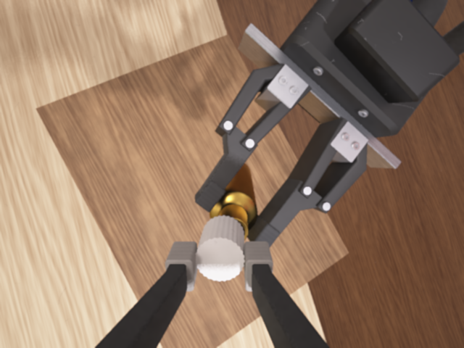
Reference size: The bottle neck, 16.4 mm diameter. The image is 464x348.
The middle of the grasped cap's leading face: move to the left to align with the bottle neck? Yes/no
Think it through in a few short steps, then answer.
Leading end at (223, 234), bottle neck at (232, 232)
Gap along the axis ≈ 2.4 mm
Pushed straight on, it lands at (223, 232)
Its miss has a component of 8.8 px to the left
Scale that way ≈ 1.9 px/mm
Offset = 8.8 / 1.9 = 4.6 mm
=> No
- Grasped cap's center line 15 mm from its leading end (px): (221, 250)
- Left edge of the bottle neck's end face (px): (216, 231)
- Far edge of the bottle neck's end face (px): (231, 245)
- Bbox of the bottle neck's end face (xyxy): [216, 218, 247, 246]
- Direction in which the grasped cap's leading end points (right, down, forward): [0.04, -0.26, 0.97]
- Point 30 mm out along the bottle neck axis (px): (230, 269)
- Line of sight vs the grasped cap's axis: 29 degrees
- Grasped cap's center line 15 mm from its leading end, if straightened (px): (221, 251)
